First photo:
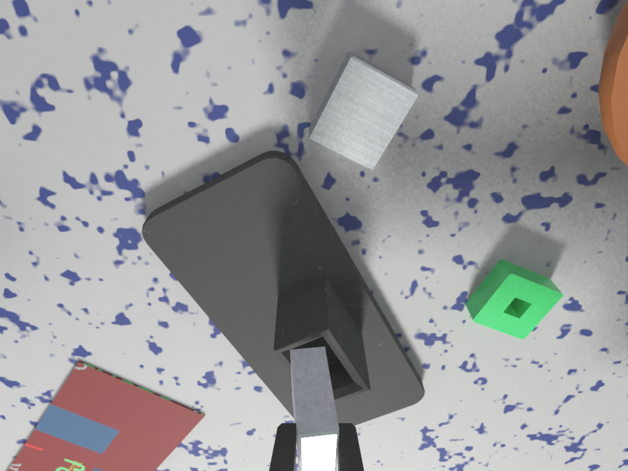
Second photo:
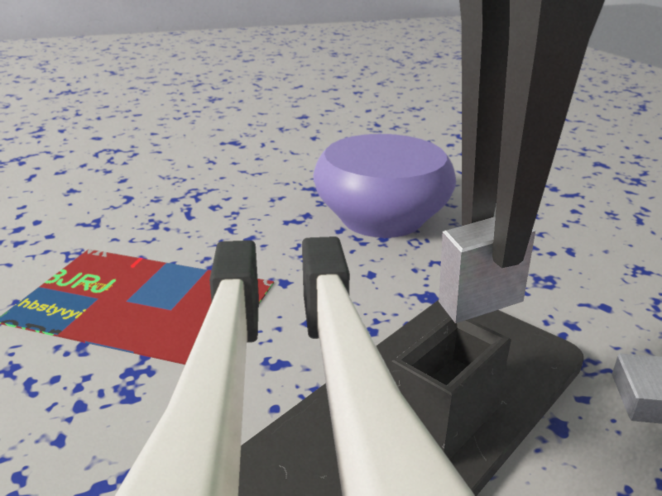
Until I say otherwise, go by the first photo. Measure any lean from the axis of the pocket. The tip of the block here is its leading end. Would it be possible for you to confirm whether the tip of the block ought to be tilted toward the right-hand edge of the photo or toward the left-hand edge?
It ought to be tilted toward the right-hand edge.
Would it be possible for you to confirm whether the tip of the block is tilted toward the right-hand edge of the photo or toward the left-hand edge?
It is tilted toward the left-hand edge.
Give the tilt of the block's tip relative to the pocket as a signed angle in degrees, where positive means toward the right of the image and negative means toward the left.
-6°
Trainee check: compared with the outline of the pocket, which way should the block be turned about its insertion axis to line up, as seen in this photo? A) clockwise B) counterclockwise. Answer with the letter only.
B
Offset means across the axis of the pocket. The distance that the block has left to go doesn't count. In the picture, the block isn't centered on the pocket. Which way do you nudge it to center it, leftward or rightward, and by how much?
Rightward, 5 mm
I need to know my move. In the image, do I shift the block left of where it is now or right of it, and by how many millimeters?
Right of it, 5 mm
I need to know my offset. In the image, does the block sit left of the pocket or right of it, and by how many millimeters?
Left of it, 5 mm
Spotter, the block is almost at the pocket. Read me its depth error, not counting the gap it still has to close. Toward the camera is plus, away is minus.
+10 mm
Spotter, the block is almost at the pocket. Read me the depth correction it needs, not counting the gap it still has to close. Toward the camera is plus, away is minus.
-10 mm
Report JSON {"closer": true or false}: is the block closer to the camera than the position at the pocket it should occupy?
{"closer": true}
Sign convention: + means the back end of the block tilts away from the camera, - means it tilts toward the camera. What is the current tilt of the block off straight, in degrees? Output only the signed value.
+7
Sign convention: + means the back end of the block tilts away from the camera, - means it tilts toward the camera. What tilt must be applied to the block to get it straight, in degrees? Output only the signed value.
-7
